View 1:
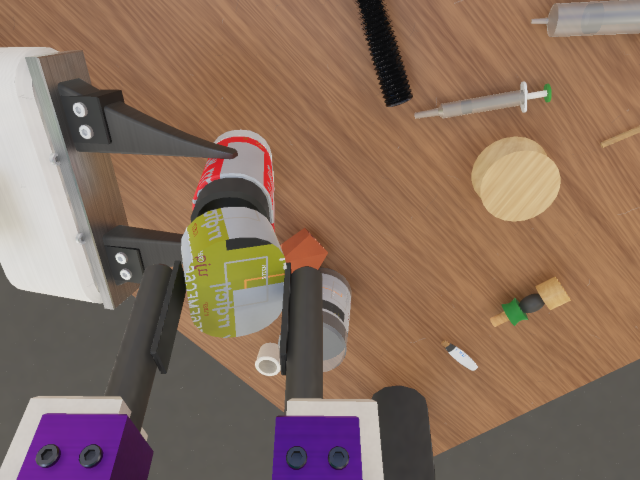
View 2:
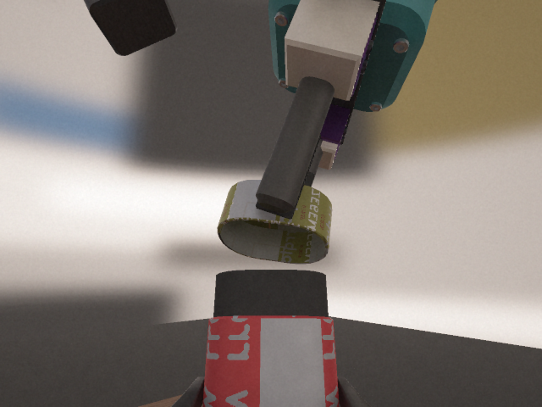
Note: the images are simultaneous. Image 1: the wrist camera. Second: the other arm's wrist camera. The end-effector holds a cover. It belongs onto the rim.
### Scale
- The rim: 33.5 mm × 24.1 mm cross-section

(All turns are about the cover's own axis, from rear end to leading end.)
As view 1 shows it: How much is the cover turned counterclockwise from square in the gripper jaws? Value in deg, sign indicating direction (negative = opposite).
-2.1

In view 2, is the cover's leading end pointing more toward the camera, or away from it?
toward

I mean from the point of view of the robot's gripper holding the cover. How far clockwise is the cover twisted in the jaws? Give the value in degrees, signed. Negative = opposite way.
2.1

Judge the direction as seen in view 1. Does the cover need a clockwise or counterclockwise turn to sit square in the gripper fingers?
counterclockwise
